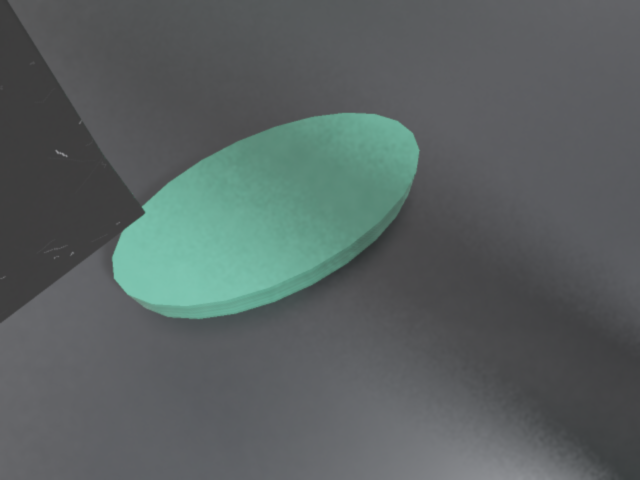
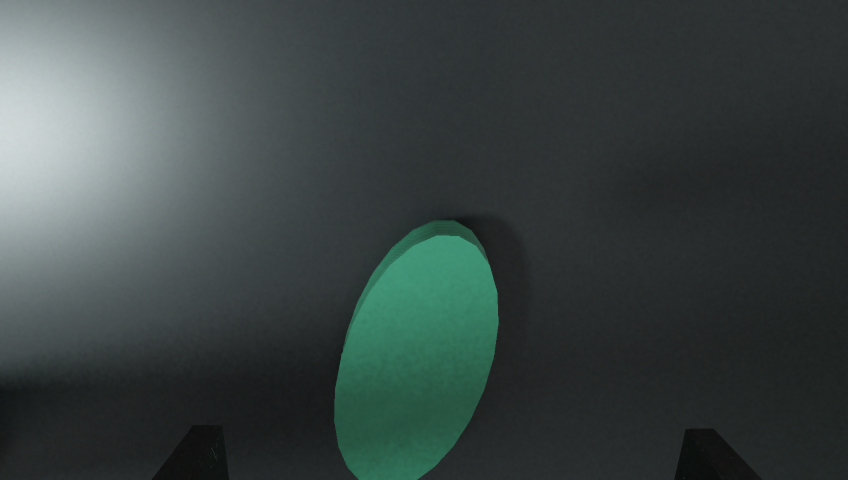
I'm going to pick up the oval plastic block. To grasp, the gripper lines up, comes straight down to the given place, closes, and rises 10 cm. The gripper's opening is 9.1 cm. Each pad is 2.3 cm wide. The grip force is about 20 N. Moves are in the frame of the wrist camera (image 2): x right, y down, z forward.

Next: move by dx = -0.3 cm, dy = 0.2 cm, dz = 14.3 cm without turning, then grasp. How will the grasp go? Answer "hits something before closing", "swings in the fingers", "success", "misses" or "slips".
success
